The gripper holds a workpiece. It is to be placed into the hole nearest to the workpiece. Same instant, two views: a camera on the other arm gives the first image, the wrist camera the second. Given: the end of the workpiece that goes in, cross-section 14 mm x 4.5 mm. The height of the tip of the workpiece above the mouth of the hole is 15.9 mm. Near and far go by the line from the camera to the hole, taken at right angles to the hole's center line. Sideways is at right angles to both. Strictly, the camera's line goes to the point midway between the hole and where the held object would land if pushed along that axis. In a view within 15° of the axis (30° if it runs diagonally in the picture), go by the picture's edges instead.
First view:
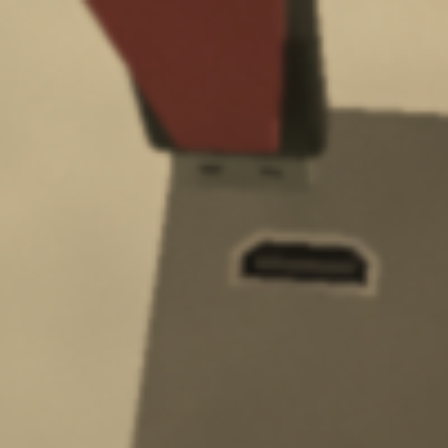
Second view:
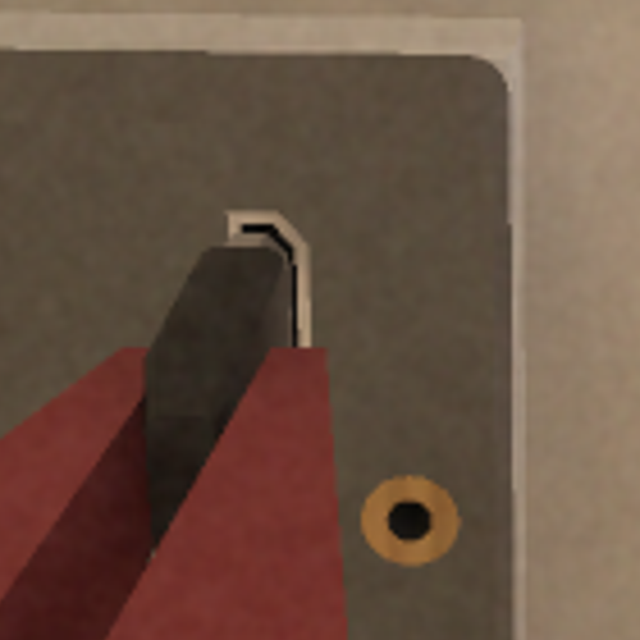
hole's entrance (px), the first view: [304, 262]
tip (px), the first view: [246, 171]
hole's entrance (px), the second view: [270, 300]
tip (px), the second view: [264, 310]
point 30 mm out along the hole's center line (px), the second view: [210, 437]
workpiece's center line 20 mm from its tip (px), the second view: [223, 406]
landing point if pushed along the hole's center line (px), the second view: [293, 245]
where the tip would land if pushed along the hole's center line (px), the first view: [260, 241]

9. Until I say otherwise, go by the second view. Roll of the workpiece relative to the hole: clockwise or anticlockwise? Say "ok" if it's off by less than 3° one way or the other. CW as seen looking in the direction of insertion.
ok

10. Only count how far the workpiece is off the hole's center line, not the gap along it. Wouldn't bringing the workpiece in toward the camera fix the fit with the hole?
No

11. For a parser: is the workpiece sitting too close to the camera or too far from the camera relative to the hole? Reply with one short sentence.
It is too close to the camera.
